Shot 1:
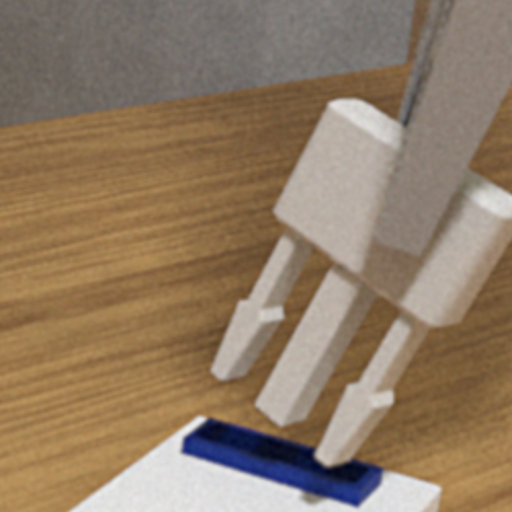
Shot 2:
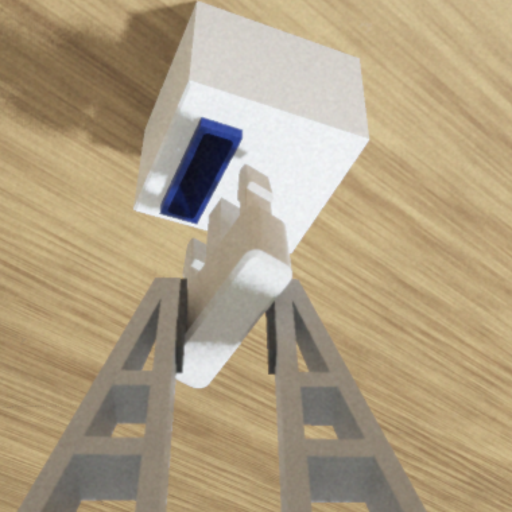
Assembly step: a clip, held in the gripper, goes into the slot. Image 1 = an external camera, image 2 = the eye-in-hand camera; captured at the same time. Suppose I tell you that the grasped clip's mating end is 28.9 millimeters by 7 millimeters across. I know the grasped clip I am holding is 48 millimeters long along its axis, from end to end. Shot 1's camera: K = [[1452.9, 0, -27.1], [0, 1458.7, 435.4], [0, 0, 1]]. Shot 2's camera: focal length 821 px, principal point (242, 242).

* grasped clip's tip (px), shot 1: (278, 414)
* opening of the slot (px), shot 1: (281, 452)
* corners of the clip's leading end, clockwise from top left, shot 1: (209, 370), (233, 365), (350, 459), (327, 466)
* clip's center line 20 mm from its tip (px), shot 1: (337, 311)
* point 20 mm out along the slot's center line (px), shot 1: (295, 342)
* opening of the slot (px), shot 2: (198, 178)
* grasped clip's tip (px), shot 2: (227, 212)
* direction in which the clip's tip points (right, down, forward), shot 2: [-0.01, -0.47, 0.88]
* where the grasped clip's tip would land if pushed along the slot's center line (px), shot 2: (228, 182)
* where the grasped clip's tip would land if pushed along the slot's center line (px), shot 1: (271, 470)
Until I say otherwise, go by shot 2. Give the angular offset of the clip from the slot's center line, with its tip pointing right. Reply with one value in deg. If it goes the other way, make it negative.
0
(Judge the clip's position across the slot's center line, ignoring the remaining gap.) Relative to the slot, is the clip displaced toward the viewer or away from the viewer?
Away from the viewer
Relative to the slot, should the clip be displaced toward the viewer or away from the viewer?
Toward the viewer
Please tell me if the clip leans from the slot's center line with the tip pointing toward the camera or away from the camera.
away
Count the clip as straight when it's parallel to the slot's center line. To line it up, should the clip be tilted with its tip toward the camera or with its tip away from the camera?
Tilt it 20° with its tip toward the camera.
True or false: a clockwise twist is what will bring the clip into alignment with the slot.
False
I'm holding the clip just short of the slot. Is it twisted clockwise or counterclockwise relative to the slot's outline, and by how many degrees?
Clockwise, 11 degrees.
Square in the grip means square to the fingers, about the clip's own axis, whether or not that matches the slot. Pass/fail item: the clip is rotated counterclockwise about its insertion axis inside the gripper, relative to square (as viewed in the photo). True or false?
False
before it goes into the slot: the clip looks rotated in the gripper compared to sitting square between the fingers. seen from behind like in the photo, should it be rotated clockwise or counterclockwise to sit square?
counterclockwise
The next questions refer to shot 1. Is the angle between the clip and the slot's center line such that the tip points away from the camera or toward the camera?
away
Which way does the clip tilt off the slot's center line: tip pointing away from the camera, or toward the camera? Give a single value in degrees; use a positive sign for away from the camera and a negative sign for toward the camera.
2
